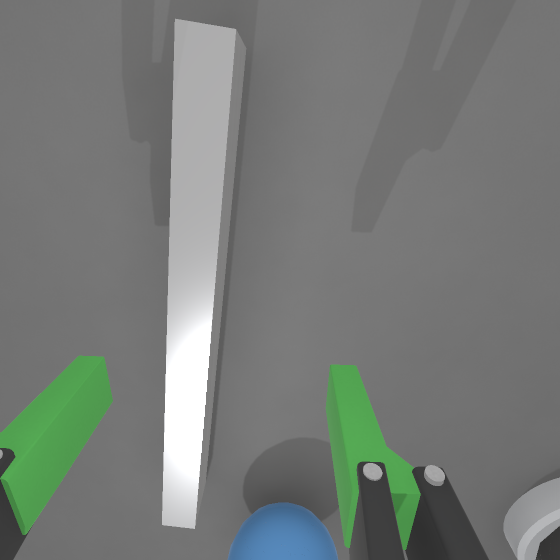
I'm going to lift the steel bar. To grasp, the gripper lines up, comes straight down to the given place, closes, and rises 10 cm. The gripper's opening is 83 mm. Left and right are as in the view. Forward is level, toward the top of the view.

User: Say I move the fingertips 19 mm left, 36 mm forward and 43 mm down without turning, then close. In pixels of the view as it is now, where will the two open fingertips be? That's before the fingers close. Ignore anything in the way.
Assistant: [96, 254] and [280, 260]

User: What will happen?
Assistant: It swings in the fingers, since they grip too far from its center of mass.
